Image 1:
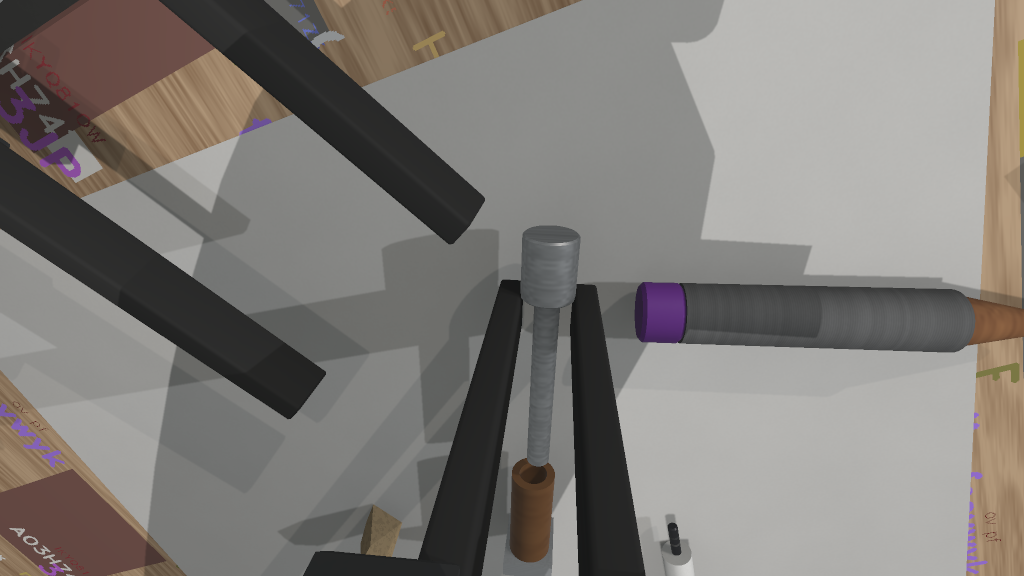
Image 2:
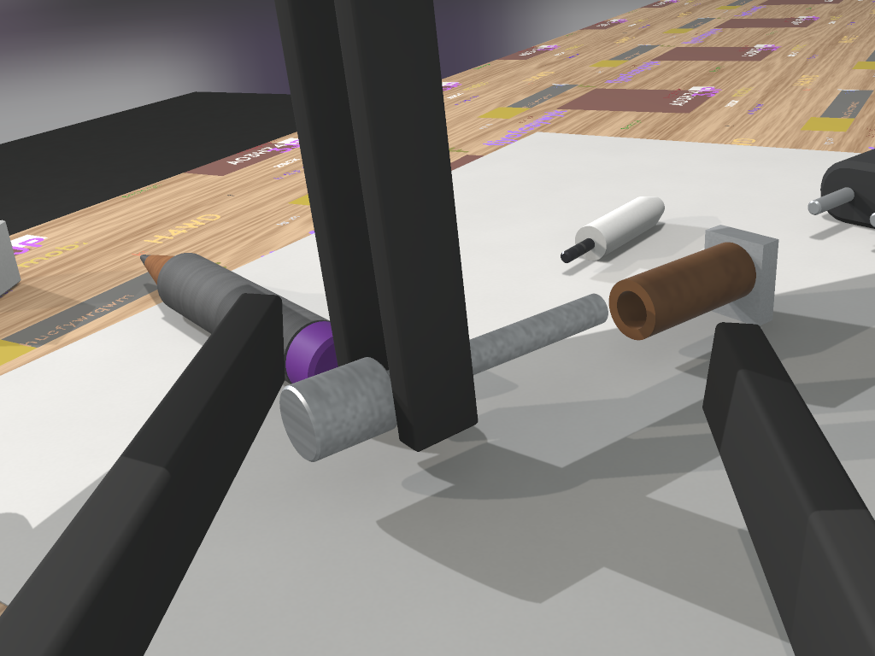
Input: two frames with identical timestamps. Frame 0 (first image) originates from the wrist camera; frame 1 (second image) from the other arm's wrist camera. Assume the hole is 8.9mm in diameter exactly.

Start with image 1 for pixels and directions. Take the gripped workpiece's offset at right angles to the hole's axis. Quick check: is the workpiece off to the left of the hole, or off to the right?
It's off to the right.
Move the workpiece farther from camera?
Yes
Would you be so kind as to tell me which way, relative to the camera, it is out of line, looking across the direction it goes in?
Toward the camera
